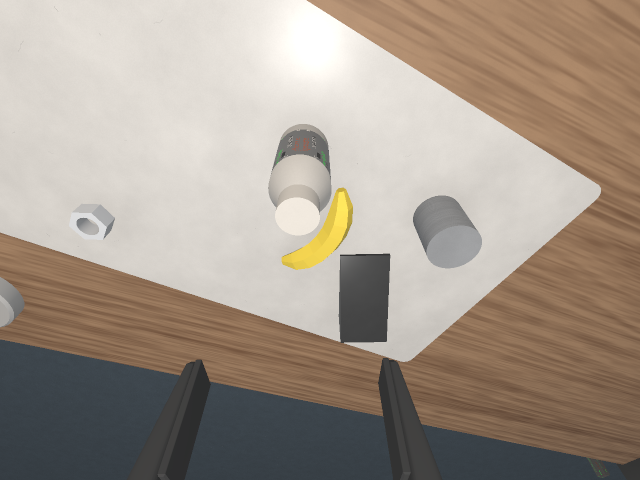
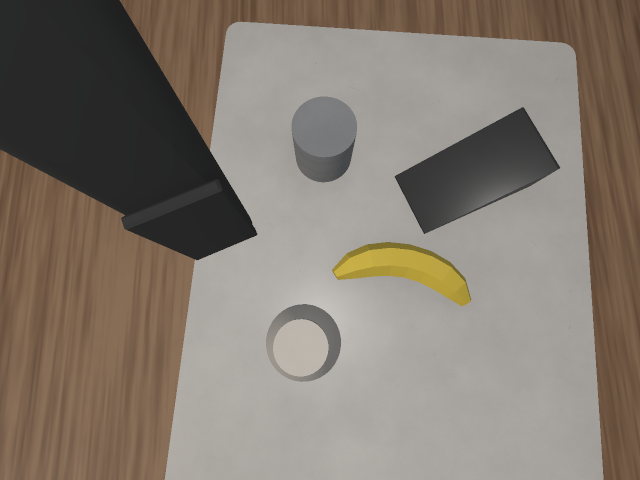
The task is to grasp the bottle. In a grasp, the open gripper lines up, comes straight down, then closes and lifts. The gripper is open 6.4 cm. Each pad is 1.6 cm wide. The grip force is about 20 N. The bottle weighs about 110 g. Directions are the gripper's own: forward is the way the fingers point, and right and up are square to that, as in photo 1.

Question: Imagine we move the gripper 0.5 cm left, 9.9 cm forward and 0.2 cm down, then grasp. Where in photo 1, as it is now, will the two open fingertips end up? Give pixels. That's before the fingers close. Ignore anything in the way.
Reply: (243, 225) and (347, 225)

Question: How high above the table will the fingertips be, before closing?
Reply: 12.0 cm

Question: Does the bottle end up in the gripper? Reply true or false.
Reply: false

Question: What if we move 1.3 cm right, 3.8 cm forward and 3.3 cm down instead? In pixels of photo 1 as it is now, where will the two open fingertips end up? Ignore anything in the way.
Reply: (265, 340) and (387, 339)

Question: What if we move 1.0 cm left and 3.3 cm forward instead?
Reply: (205, 304) and (347, 303)
